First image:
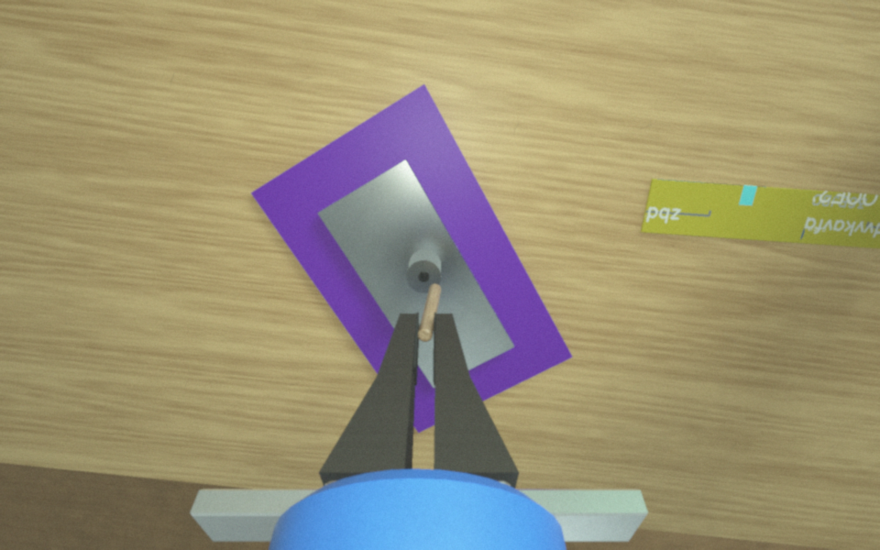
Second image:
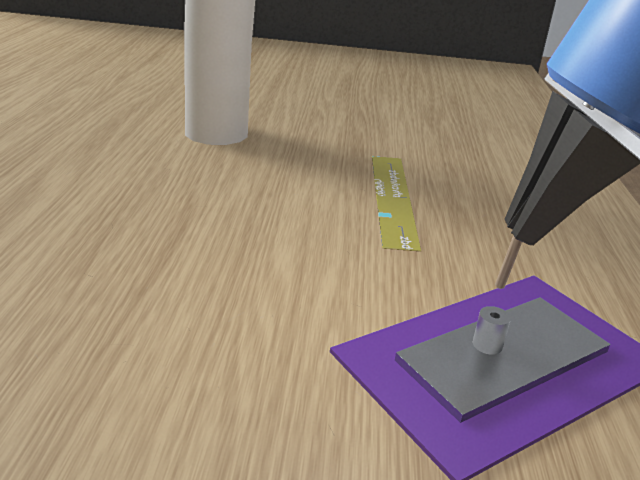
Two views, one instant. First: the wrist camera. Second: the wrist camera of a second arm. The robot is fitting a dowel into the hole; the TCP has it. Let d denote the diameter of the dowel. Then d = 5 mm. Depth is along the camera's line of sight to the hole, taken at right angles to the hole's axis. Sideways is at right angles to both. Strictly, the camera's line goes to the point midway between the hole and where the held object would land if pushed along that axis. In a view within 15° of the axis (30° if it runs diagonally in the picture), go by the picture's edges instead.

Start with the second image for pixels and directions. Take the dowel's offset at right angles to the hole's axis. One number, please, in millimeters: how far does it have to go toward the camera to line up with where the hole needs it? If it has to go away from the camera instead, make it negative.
+5.1 mm

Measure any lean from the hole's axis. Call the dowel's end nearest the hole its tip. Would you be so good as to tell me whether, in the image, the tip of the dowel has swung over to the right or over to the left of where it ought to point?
It has swung 5° over to the left.

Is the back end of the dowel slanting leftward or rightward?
It slants rightward.

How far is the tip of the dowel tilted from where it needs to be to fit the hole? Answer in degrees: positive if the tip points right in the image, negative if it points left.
-5°

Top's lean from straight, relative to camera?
3° toward the camera.

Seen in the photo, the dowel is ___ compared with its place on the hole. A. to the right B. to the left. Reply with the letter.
B
